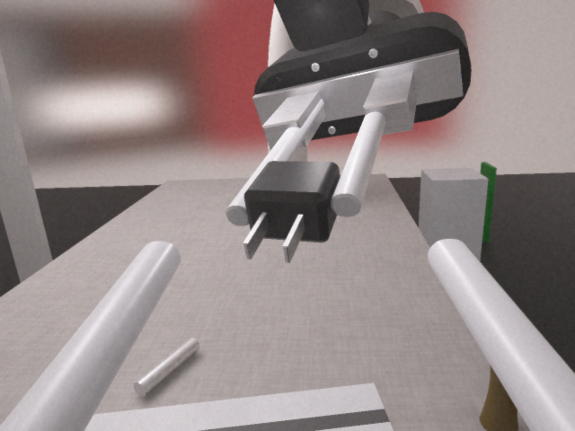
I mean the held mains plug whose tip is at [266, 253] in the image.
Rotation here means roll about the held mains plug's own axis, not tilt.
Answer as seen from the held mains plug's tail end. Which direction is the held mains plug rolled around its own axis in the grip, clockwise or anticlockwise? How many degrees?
Anticlockwise, 10°
